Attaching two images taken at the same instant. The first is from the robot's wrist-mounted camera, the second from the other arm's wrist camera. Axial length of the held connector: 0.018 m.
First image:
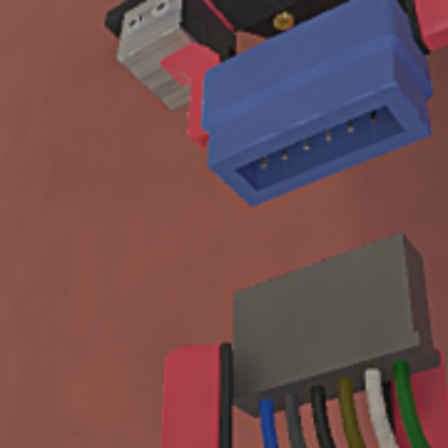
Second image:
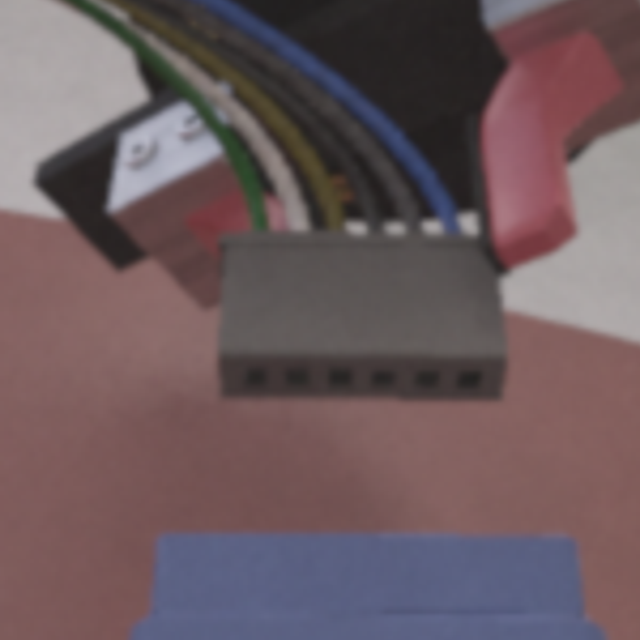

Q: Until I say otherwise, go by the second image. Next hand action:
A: It's lined up and straight, so slide it straight in.
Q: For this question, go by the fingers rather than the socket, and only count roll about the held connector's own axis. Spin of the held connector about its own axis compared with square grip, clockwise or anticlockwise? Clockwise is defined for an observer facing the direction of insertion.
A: anticlockwise
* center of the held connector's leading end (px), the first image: (325, 272)
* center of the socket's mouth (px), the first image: (318, 150)
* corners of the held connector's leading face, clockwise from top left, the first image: (233, 291), (402, 230), (421, 254), (257, 310)
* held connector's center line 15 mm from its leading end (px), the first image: (329, 363)
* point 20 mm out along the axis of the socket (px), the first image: (323, 248)
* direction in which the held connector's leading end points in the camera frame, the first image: [-0.01, -0.88, 0.48]
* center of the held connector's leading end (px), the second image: (362, 378)
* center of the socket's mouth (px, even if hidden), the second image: (366, 580)
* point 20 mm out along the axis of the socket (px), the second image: (364, 412)
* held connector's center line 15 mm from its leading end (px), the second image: (361, 277)
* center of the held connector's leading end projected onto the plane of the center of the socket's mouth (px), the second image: (364, 579)
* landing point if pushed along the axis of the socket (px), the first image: (318, 149)
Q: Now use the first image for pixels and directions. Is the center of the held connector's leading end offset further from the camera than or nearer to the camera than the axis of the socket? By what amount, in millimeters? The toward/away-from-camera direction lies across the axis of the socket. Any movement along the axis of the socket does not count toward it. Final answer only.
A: nearer, 0.1 mm
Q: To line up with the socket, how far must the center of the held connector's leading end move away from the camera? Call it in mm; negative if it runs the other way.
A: 0.1
